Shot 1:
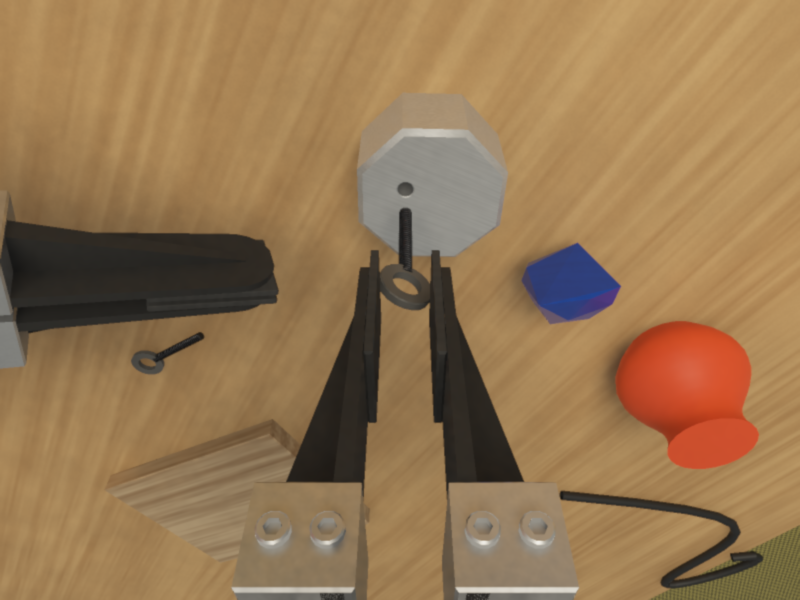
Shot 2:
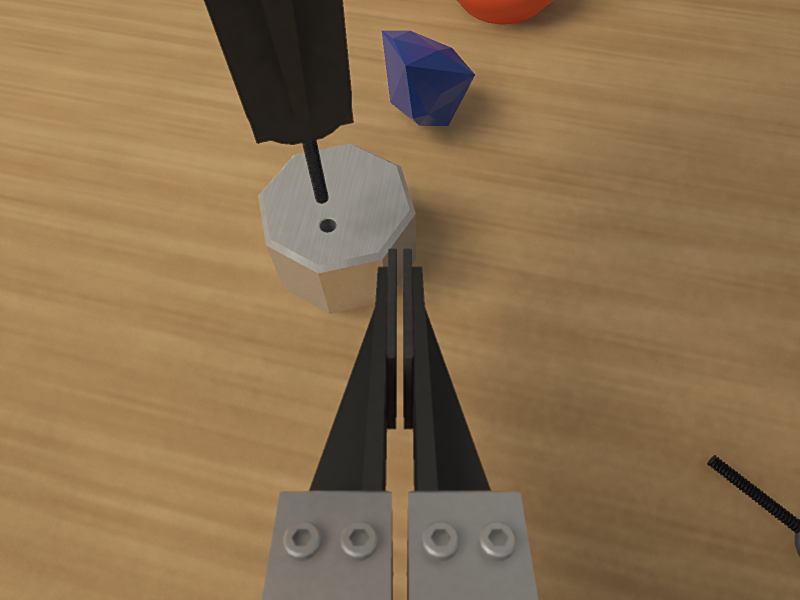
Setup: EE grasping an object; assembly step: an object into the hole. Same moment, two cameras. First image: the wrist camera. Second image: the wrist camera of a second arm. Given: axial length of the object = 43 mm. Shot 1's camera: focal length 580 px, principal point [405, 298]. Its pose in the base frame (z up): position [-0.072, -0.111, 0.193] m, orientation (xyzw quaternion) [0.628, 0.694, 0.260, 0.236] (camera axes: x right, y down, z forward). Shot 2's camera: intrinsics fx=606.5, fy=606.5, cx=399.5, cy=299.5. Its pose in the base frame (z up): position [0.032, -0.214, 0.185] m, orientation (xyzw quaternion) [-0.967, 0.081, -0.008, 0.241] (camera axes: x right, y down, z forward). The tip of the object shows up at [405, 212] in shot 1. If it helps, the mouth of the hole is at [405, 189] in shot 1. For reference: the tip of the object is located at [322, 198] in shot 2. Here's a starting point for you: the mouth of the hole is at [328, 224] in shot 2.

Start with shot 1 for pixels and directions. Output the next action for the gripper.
It's lined up and straight, so guide it straight in.
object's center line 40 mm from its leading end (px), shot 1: [405, 298]
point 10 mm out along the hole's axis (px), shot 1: [405, 206]
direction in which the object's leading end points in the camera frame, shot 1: [0.00, -0.66, 0.75]
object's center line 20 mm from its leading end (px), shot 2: [311, 152]
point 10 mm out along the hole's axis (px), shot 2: [323, 205]
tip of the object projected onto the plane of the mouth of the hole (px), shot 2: [328, 224]
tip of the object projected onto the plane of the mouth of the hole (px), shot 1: [405, 189]
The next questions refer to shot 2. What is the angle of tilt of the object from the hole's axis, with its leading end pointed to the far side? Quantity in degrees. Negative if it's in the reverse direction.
0
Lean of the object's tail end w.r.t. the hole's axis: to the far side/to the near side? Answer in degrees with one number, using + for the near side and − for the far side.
0
